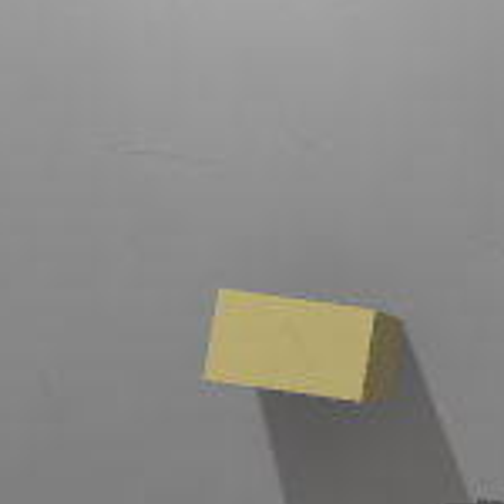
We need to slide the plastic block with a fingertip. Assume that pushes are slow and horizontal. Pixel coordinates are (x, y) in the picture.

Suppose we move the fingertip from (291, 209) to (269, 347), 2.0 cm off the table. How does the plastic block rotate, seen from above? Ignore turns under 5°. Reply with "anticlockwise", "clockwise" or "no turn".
anticlockwise

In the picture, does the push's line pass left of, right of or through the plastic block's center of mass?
Left of it
